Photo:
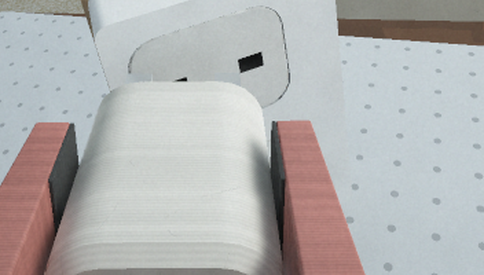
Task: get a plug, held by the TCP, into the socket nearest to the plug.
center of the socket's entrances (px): [213, 75]
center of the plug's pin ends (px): [183, 78]
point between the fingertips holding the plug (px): [174, 166]
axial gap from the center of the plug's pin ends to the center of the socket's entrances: 7.8 mm
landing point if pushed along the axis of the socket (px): [176, 61]
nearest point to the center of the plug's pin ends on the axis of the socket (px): [222, 92]
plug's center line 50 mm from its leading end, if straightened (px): [253, 249]
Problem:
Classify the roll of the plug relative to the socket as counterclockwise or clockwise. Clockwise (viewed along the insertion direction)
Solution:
clockwise
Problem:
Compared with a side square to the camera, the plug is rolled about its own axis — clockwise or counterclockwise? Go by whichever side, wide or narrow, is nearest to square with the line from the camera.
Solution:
counterclockwise
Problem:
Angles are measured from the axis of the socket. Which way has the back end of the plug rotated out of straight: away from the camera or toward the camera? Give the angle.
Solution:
Toward the camera, 10°
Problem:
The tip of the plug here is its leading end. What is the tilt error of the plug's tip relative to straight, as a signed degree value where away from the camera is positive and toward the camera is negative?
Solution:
+10°
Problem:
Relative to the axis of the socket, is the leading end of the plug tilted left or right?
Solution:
right
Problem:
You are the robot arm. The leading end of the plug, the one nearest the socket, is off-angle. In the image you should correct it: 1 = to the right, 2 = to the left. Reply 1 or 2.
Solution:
2
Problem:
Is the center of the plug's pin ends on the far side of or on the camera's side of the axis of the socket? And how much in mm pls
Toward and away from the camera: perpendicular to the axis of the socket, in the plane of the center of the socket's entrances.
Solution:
camera's side, 9.5 mm
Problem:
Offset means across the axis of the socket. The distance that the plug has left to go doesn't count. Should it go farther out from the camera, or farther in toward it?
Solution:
Farther out from the camera, 9.5 mm.
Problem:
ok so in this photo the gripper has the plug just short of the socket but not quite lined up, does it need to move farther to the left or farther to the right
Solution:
farther to the right
